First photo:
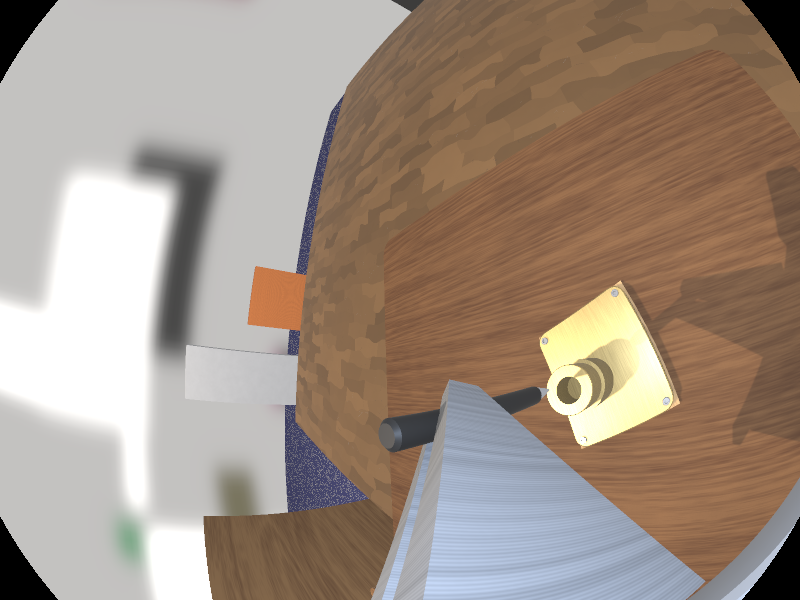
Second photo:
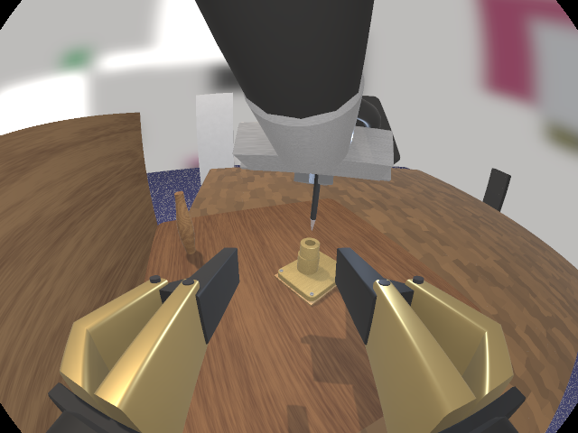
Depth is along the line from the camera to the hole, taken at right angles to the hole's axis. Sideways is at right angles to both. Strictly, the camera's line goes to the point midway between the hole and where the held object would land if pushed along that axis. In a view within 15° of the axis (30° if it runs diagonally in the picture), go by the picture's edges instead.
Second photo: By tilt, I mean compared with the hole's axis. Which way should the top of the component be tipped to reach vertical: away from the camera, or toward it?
away

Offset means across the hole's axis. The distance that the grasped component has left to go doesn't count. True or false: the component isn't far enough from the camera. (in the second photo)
False

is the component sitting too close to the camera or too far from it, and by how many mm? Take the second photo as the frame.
too far from the camera, 4.6 mm

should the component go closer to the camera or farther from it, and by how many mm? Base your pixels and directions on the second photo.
closer to the camera, 4.6 mm
